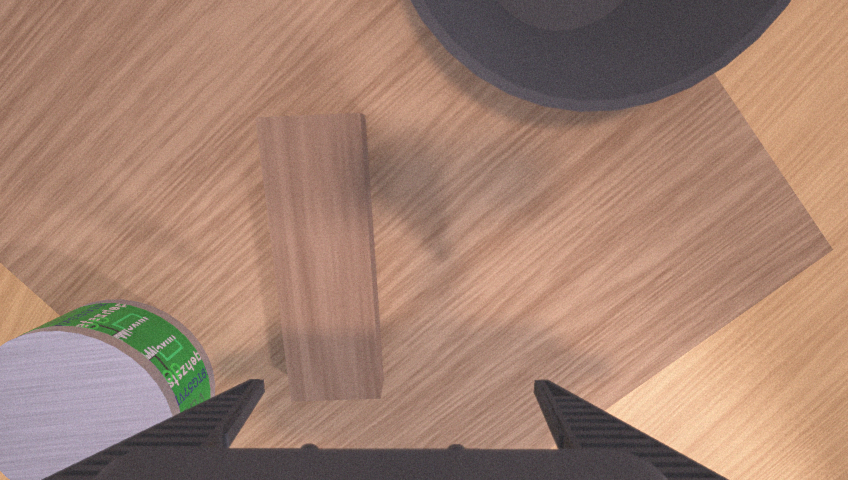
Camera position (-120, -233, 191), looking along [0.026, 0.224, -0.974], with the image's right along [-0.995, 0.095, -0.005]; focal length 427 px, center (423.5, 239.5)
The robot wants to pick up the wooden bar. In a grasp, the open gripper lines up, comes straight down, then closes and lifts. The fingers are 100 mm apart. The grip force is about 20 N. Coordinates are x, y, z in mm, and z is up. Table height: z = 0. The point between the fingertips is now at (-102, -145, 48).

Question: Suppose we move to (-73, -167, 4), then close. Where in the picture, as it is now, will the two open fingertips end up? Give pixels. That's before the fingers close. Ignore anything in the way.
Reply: (230, 296) and (445, 296)

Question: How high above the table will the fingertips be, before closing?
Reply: 4 mm

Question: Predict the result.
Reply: It's held firmly, and lifts cleanly.
